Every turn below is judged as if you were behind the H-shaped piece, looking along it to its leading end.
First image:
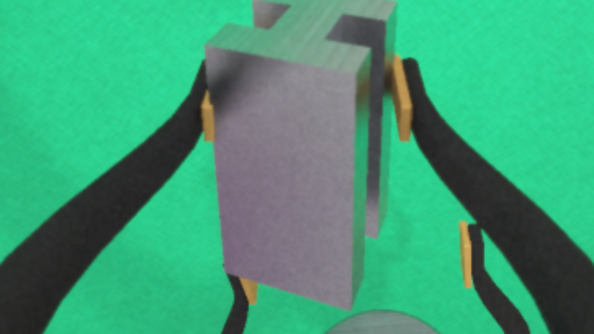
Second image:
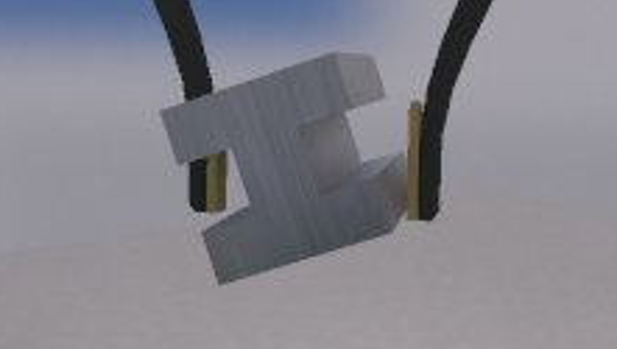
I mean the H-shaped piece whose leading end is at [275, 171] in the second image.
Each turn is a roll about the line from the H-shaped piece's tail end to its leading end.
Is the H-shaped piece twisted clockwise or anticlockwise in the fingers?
Clockwise
